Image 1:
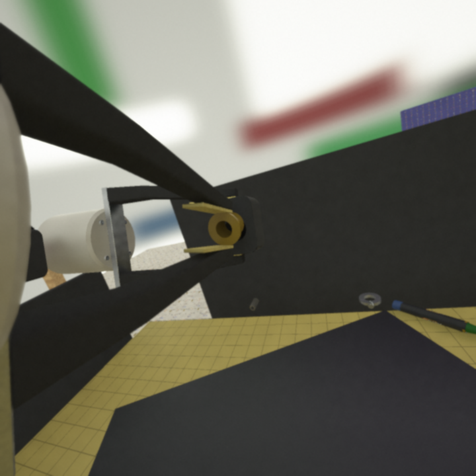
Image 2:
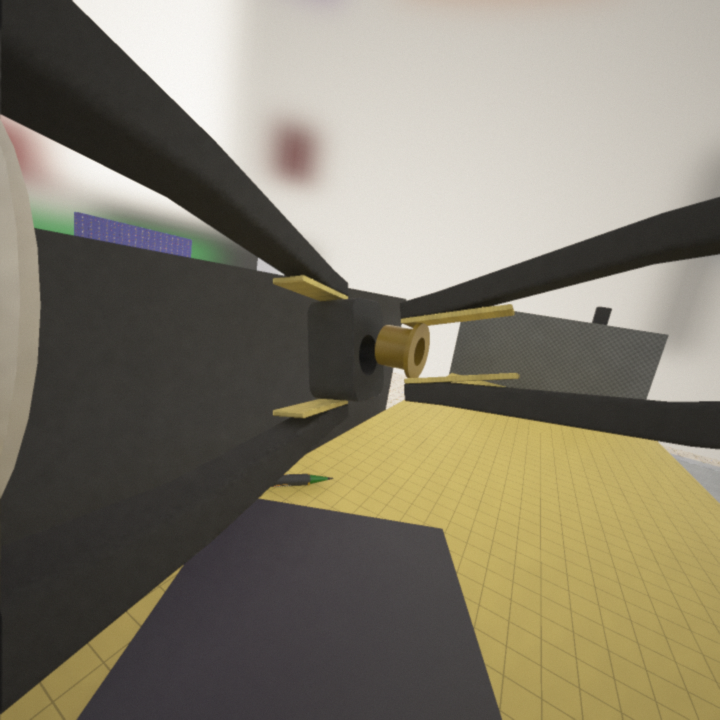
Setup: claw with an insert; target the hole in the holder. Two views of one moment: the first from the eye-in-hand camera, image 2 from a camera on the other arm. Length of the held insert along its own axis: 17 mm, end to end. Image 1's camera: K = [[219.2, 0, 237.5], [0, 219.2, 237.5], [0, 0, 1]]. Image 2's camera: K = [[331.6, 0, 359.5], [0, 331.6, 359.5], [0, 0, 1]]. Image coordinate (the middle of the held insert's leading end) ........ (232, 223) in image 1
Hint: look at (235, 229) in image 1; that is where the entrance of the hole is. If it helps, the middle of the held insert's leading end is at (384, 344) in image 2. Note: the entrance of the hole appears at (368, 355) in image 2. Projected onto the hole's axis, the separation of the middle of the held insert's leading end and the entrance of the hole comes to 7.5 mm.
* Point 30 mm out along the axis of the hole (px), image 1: (219, 232)
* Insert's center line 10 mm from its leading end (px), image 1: (227, 227)
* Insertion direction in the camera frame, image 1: [0.35, -0.10, 0.93]
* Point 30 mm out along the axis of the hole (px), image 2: (431, 355)
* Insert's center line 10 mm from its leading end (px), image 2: (404, 348)
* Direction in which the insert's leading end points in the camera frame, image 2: [-0.85, -0.20, 0.48]
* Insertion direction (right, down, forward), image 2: [-0.88, -0.01, 0.47]
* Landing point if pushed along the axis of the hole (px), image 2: (370, 345)
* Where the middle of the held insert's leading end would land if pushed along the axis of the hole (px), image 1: (236, 223)
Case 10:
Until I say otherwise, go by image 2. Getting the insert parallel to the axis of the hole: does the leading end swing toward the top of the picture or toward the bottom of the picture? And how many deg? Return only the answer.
11.0° down
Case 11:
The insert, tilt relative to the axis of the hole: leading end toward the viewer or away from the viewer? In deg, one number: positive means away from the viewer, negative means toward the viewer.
1.5
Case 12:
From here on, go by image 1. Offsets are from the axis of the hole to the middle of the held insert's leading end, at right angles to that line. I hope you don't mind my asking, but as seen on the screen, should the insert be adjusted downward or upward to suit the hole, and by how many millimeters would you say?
Downward, 4.8 mm
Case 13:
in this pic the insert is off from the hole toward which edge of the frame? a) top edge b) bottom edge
a
